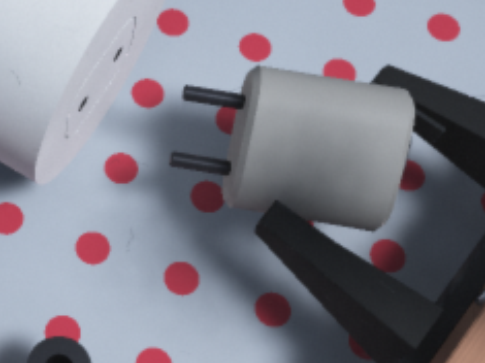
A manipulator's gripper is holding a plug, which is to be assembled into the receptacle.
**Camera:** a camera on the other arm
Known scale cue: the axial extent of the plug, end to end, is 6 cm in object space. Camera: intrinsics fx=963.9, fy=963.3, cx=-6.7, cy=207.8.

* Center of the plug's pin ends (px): x=176, y=125
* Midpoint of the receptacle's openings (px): x=100, y=78
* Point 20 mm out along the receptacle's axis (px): x=161, y=113
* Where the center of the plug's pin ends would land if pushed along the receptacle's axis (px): x=100, y=82
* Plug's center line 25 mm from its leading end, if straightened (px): x=255, y=170
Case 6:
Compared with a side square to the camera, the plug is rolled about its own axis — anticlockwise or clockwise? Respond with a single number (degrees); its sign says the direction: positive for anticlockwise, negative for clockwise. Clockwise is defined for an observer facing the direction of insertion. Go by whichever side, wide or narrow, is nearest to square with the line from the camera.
4
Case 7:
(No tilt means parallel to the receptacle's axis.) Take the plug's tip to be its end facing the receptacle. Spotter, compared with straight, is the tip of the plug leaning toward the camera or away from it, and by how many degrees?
Toward the camera, 11°
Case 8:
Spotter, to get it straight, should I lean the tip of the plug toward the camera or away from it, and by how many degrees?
Away from the camera, 11°
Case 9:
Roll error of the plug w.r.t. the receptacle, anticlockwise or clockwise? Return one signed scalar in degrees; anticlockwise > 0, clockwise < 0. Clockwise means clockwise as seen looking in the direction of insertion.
31
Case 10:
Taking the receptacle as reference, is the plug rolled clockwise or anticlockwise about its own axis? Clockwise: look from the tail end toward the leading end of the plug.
Anticlockwise
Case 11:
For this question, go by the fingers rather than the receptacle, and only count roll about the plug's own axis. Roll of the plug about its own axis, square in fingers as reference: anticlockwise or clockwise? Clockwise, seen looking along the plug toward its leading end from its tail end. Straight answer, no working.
Anticlockwise
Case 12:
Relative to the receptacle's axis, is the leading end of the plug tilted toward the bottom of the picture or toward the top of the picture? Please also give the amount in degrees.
20° down
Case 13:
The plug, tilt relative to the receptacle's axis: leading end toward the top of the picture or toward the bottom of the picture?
Down
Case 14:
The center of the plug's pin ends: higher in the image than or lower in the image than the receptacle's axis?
Lower
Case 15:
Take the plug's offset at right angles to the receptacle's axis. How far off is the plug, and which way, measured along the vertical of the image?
1 mm toward the bottom
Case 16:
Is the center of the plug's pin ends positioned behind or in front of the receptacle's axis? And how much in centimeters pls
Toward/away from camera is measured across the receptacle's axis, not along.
Hard to tell from this view: probably between 0.2 cm in front and 1.1 cm behind. A closer look or another angle would help.
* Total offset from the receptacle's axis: 0.3 cm
